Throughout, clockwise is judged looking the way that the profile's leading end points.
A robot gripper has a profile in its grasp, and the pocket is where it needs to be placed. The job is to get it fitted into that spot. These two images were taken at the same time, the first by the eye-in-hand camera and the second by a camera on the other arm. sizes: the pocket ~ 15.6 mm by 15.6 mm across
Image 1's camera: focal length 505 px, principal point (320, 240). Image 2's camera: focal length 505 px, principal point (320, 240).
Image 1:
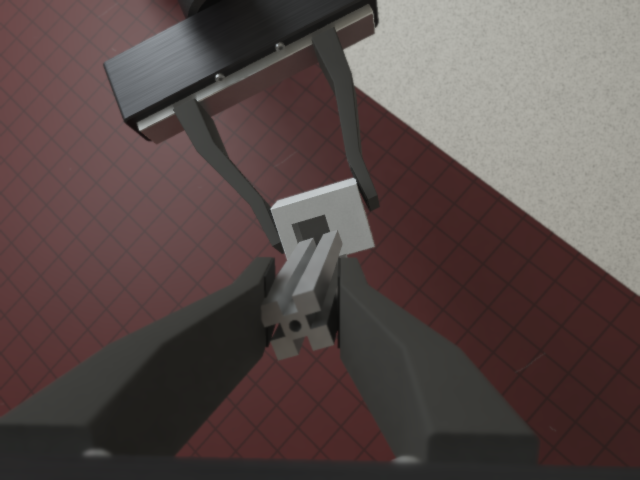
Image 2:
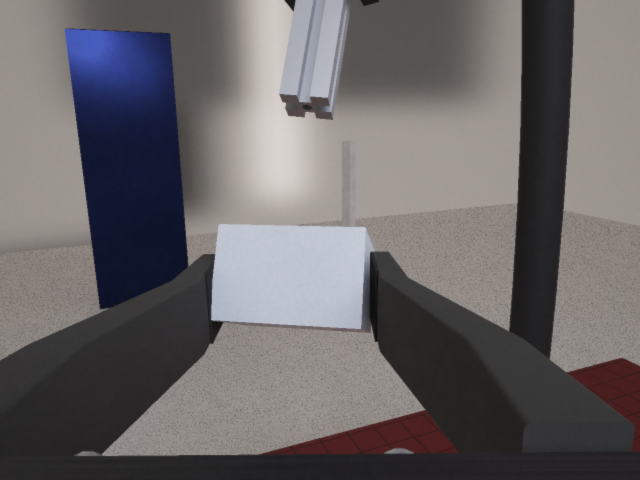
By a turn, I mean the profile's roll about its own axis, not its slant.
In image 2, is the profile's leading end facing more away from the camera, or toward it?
toward
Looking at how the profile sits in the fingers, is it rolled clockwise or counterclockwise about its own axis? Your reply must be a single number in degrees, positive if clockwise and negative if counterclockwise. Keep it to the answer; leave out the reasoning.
-20
